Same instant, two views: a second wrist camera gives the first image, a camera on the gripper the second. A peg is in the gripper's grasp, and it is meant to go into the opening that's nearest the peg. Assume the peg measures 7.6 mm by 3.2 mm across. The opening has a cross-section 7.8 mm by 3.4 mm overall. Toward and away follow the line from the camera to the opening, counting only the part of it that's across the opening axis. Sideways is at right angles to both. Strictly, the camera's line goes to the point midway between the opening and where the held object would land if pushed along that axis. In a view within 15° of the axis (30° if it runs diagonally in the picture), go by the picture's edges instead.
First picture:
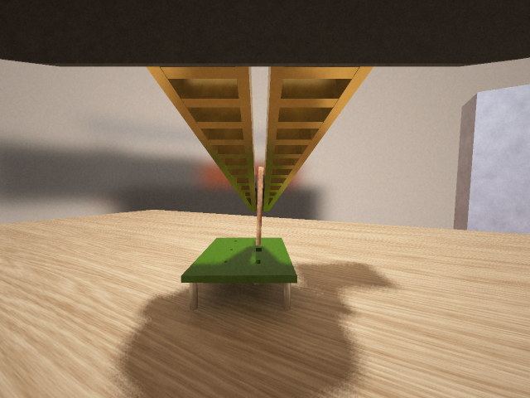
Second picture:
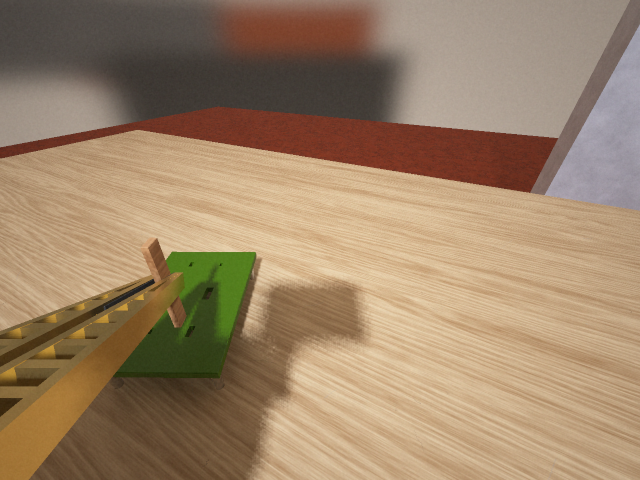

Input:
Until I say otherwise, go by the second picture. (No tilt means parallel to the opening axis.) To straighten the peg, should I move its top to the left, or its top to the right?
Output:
Top to the left
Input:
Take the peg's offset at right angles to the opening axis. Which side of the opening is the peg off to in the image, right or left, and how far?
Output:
Left, 2.1 mm
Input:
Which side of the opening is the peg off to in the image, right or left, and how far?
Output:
Left, 2.1 mm
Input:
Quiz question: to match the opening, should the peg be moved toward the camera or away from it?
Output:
Away from it
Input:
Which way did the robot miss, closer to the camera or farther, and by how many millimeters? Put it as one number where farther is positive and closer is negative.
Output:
-3.1 mm
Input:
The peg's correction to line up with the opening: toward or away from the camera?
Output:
Away
